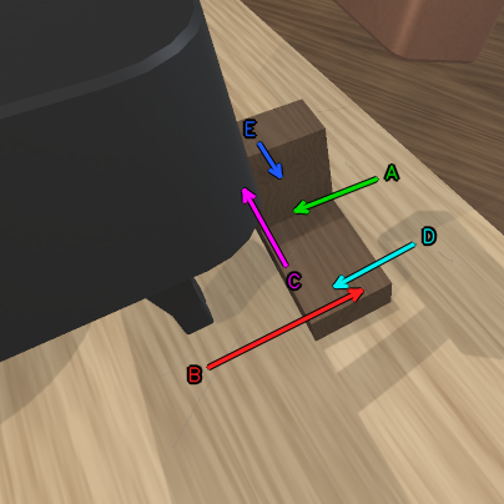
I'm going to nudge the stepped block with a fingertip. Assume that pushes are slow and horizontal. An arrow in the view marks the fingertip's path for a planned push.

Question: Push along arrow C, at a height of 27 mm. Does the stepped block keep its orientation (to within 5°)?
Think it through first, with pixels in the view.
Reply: The push goes from (285, 265) to (244, 190).
In the view, it goes mostly up.
The center of mass is at (300, 213). Projected to the push's height, it's at (298, 204).
The push's line passes left of the center of mass.
Pushing up, left of the center of mass, turns it clockwise.
Answer: No
